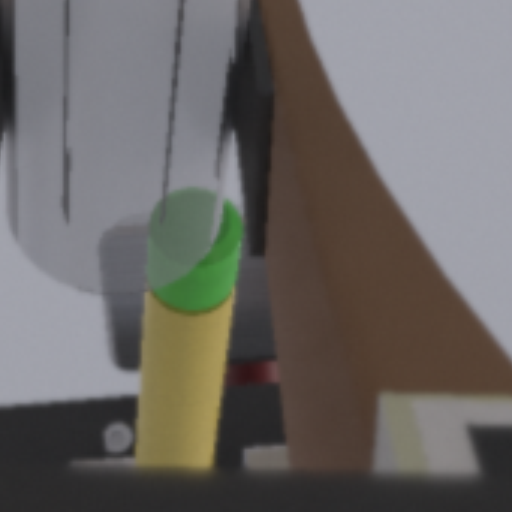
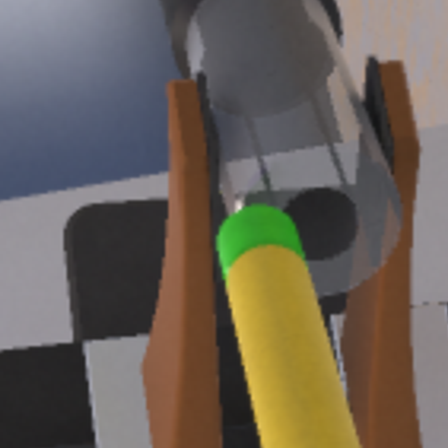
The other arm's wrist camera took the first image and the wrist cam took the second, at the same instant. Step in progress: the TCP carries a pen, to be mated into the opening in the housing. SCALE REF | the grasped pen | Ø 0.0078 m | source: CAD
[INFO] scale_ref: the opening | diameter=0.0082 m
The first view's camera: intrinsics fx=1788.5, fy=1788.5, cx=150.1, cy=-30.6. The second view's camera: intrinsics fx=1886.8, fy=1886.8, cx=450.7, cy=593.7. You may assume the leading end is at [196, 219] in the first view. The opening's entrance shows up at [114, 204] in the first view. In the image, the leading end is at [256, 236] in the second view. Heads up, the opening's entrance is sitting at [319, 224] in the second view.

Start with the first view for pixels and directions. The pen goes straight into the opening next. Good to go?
Not yet. Shift the pen 6.7 mm to the left and 2.9 mm nearer to the camera. Then guide it straight in.
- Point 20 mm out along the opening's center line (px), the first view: [107, 335]
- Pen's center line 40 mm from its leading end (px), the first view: [175, 438]
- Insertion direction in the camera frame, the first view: [0.05, -0.67, -0.74]
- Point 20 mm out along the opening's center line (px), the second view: [354, 332]
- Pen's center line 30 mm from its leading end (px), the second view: [300, 406]
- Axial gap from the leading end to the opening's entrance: 5.4 mm
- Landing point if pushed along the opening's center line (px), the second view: [249, 209]
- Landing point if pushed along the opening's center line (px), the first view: [200, 182]
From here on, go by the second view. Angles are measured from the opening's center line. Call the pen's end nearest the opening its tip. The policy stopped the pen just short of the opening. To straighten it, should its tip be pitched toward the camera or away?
Its tip should be pitched toward the camera.
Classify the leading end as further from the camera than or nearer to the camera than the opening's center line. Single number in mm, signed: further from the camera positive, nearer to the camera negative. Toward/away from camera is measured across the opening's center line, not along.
-3.9
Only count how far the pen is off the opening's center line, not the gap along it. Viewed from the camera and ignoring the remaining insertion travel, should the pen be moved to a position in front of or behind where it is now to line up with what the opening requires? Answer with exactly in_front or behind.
behind
